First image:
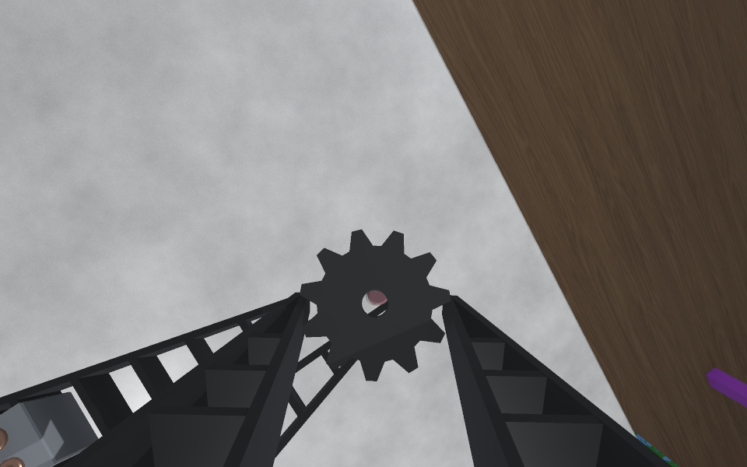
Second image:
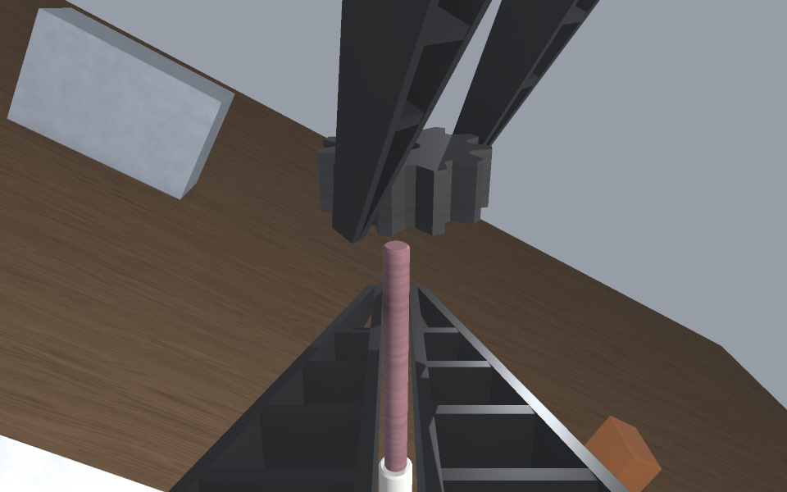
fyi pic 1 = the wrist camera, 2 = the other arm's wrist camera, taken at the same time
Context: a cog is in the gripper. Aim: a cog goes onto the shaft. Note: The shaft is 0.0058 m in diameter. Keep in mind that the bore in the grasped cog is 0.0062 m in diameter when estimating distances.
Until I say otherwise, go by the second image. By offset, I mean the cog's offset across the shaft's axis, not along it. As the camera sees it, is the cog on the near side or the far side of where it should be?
the near side
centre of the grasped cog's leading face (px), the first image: (374,303)
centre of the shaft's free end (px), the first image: (378,293)
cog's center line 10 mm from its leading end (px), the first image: (374,303)
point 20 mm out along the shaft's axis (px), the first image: (379,292)
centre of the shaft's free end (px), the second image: (396,245)
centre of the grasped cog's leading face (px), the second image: (403,202)
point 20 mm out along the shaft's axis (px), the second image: (396,152)
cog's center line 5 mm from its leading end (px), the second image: (404,178)
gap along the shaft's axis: 10.3 mm
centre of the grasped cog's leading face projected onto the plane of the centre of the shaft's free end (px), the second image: (403,249)
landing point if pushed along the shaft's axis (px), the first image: (374,303)
